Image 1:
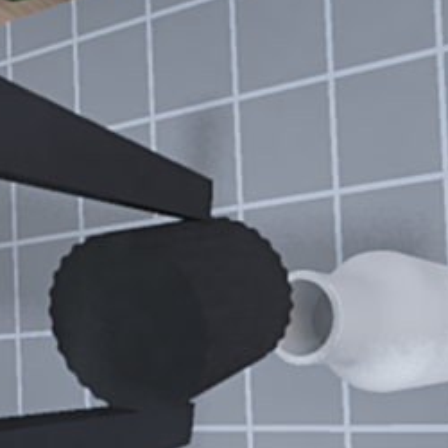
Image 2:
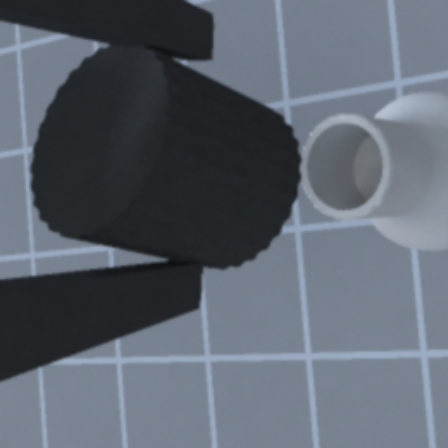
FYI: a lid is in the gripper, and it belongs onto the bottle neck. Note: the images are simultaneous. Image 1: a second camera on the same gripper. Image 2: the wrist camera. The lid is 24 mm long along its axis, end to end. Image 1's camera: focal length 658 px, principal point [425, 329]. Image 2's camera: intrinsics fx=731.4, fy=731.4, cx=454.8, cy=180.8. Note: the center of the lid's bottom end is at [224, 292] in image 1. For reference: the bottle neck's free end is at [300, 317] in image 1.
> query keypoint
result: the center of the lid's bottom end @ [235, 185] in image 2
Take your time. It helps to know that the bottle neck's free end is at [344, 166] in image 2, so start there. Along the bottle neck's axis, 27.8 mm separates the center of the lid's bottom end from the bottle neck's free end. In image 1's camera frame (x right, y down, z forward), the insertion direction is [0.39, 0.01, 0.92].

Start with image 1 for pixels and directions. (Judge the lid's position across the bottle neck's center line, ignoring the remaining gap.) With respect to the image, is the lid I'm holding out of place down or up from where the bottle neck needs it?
up
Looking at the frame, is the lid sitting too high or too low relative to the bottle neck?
Too high
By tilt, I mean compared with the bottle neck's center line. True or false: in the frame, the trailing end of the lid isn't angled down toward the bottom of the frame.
False
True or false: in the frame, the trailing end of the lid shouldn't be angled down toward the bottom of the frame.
True
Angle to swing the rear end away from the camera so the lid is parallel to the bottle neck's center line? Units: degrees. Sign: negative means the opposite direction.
7
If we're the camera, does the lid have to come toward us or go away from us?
away from us
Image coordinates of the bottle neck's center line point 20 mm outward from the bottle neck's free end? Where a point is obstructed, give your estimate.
[239, 314]
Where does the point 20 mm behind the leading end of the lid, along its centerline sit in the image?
[147, 320]
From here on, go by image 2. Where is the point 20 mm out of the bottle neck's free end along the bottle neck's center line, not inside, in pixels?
[279, 163]
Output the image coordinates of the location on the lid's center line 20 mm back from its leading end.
[125, 146]
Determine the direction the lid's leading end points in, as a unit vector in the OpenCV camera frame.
[0.48, 0.26, 0.84]
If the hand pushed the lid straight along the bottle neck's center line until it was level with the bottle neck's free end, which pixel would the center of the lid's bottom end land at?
[331, 186]
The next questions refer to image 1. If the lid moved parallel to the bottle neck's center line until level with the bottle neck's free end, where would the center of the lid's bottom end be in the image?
[311, 300]
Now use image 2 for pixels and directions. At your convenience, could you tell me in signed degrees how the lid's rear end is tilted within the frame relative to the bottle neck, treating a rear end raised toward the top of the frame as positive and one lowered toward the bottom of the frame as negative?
+14°
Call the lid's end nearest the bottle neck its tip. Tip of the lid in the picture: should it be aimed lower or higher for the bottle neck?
higher
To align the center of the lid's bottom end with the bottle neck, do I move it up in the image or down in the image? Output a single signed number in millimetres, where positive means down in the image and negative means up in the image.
-3.7
